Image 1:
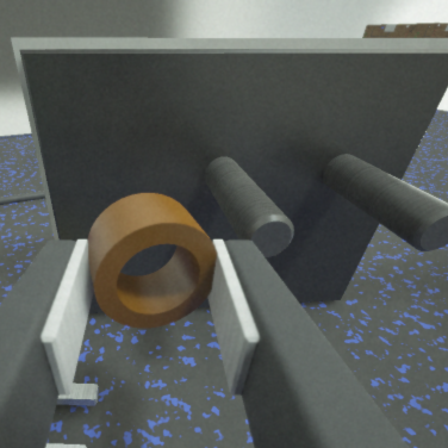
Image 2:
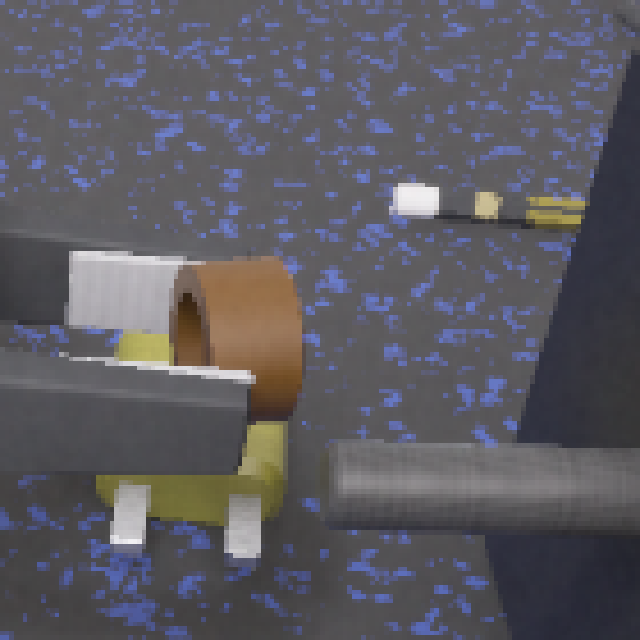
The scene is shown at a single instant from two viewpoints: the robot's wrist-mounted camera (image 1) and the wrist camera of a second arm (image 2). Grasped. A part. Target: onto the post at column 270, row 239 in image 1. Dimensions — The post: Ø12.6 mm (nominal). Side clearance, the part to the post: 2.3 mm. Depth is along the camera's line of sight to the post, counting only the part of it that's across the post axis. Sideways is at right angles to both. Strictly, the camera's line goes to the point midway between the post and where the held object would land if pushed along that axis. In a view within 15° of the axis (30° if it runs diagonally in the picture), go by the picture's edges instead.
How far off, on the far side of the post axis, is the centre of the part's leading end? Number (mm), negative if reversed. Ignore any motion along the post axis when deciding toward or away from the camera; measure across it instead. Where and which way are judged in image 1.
-16.1
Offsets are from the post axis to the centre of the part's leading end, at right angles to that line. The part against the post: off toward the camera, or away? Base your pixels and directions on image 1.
toward the camera
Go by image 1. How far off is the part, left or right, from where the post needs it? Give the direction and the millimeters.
28.1 mm left
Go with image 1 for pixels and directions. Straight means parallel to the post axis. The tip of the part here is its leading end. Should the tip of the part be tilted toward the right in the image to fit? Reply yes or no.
yes
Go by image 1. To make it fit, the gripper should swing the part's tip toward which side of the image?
Right
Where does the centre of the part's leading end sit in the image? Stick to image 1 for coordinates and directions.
x=142, y=245
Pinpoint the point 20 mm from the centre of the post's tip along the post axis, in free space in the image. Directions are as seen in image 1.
x=308, y=290
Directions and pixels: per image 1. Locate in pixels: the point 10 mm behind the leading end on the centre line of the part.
x=153, y=270
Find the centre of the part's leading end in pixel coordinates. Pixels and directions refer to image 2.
x=278, y=339
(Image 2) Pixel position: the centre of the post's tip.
x=323, y=485
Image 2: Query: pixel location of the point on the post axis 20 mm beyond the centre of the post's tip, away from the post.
x=181, y=481
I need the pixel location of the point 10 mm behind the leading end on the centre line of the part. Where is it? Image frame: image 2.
x=215, y=344
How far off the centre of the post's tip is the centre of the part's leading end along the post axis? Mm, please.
3.4 mm
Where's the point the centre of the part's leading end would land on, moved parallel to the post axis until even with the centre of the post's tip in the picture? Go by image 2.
x=300, y=339
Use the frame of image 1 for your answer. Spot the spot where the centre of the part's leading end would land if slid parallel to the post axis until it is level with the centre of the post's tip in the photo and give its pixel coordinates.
x=141, y=238
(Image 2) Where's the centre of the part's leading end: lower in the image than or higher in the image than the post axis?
Higher
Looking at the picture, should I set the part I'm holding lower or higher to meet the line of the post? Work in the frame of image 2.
lower
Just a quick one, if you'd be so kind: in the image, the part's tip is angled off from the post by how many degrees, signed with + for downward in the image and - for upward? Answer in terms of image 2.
-6°
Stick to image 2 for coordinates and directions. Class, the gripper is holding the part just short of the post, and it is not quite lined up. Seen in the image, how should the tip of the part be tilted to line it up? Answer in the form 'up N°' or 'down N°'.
down 6°
